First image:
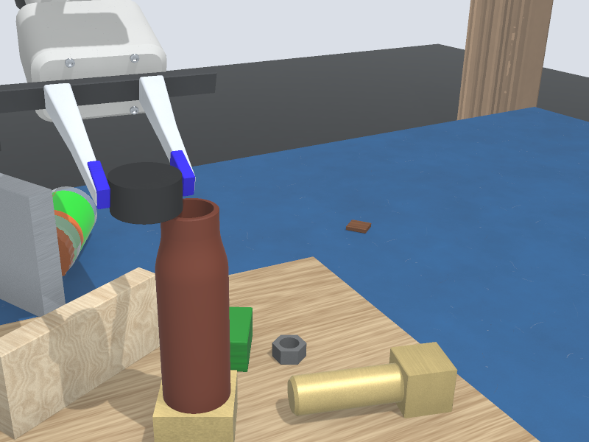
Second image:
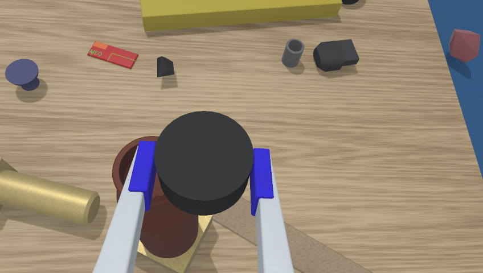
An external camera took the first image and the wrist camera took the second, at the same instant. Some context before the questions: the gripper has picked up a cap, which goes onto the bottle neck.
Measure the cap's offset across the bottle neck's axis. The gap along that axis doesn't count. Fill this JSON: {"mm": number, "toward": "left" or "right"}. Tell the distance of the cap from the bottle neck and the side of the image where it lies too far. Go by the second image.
{"mm": 19.9, "toward": "right"}

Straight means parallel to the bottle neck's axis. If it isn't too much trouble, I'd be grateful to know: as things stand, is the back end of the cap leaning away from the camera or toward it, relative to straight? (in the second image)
Away

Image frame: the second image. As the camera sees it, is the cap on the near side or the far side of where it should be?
the near side

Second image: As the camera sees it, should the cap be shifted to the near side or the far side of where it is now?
the far side

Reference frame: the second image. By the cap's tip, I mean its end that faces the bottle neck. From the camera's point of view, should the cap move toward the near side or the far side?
Toward the far side.
